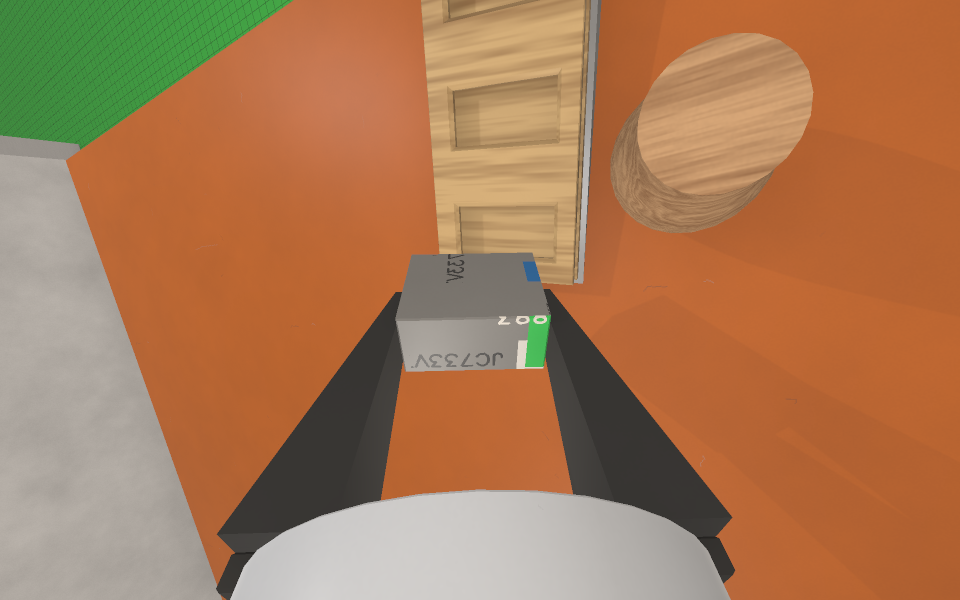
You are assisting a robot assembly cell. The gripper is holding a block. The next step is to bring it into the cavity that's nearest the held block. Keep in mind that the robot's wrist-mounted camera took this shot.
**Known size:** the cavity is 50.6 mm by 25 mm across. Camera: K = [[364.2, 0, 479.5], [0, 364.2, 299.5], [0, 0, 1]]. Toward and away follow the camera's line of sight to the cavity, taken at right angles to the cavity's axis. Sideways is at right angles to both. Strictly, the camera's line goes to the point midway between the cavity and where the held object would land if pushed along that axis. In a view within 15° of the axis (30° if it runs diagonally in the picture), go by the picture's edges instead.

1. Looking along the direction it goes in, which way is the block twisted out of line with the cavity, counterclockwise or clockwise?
It's twisted 5° clockwise out of line.

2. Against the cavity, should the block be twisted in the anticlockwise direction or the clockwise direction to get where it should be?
anticlockwise

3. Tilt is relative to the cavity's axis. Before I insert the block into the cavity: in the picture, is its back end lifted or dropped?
Dropped

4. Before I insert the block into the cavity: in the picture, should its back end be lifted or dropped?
Lifted

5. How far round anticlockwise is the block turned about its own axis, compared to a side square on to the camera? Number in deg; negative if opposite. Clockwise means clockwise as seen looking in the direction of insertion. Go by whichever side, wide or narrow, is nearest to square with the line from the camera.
0

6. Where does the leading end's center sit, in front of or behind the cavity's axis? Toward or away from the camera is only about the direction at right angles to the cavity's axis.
behind

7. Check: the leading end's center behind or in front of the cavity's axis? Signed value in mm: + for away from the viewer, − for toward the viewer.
7.3

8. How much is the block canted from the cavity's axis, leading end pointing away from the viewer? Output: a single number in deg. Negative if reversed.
15

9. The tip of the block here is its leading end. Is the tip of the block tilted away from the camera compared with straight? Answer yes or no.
yes

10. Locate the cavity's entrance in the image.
[503, 232]

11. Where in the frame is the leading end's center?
[472, 277]

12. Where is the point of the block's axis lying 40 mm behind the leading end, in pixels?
[474, 340]

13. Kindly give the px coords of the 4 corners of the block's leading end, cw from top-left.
[413, 255], [530, 253], [526, 298], [419, 300]

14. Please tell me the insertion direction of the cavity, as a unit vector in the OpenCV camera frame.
[0.41, -0.30, 0.86]

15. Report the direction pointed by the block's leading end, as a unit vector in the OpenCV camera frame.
[-0.03, -0.59, 0.81]

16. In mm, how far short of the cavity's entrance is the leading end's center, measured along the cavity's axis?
35.5 mm

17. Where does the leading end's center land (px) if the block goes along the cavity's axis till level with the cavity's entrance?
[502, 260]

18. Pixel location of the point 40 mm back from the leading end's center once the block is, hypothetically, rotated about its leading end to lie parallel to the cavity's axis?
[422, 306]

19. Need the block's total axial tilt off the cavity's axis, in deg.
31 degrees
